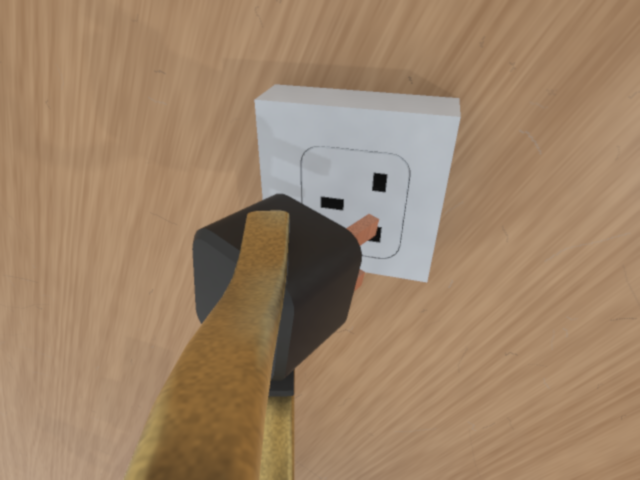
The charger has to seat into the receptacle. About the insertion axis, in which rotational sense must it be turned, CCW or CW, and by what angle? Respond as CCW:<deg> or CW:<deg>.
CCW:8

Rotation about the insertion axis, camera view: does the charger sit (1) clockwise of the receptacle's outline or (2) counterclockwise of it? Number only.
1

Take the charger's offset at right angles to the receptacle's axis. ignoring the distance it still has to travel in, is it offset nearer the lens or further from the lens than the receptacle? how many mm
further from the lens, 3 mm

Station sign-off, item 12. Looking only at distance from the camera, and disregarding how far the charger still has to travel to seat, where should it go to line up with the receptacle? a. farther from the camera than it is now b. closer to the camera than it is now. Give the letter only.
b

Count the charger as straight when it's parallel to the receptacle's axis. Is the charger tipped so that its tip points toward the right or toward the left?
Its tip points toward the right.

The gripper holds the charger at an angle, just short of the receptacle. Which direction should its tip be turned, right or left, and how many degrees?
Left, 24 degrees

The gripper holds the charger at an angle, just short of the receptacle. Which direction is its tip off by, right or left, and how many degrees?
Right, 24 degrees

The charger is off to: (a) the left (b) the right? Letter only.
b

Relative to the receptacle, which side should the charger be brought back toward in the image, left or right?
Left

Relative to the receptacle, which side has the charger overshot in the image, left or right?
Right
